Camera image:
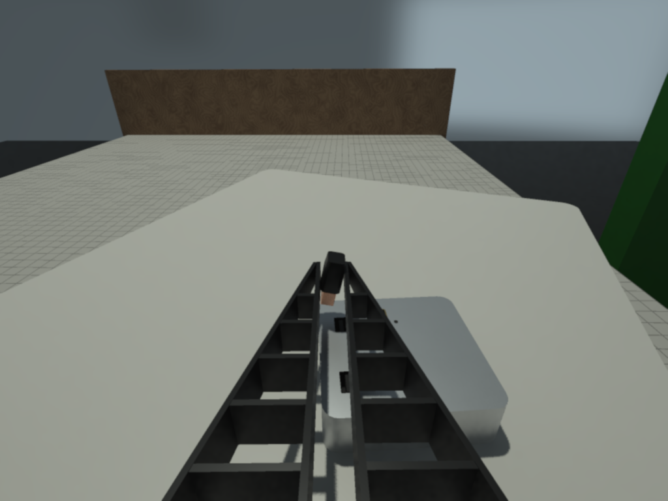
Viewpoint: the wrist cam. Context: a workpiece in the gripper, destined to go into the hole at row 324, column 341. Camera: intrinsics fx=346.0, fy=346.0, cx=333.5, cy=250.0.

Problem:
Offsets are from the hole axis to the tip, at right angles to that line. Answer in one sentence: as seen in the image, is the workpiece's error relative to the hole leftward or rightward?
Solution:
Its error is leftward.

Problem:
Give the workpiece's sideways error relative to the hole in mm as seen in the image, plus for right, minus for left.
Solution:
-7.4 mm

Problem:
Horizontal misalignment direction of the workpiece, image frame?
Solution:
left

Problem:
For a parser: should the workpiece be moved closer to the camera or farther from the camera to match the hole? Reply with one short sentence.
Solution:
It should be moved closer to the camera.

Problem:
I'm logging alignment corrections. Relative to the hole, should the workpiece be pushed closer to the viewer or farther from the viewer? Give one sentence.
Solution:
It should be pushed closer to the viewer.

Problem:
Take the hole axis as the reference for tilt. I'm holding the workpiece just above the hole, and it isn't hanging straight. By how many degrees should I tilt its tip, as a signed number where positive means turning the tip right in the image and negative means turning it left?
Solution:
12°
